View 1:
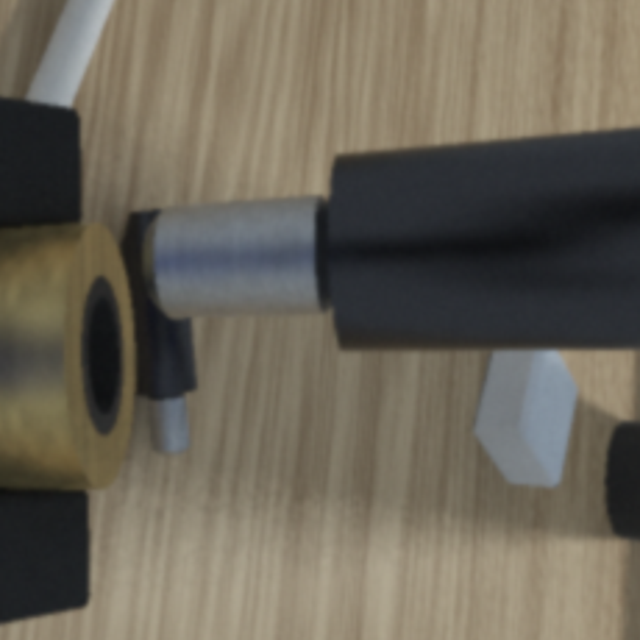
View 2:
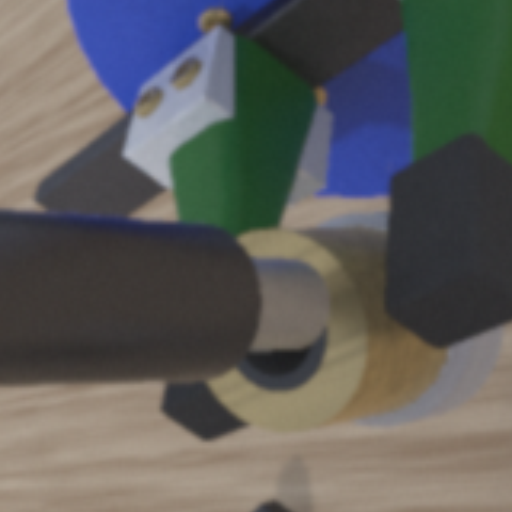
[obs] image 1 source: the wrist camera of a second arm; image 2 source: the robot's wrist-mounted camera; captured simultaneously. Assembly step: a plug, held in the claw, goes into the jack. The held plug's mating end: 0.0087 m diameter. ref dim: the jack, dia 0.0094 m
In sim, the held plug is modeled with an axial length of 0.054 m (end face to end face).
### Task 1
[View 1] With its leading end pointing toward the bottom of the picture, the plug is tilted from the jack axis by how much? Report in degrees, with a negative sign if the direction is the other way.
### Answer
-0.4
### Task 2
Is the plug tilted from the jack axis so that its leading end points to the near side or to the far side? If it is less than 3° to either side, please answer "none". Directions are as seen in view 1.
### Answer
far side
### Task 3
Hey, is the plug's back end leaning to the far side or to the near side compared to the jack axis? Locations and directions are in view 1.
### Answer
near side
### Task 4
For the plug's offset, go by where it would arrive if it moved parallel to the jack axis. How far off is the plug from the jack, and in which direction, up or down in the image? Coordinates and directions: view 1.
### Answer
7.2 mm up
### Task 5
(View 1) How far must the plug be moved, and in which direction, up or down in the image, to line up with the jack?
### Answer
7.2 mm down
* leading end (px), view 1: [155, 262]
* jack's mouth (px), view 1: [103, 355]
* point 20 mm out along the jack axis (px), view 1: [368, 350]
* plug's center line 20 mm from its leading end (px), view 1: [430, 249]
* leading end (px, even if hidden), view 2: [299, 304]
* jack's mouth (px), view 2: [272, 330]
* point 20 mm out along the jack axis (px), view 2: [138, 347]
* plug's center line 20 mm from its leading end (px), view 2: [148, 300]
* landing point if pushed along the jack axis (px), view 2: [326, 301]
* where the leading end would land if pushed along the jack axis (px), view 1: [100, 265]
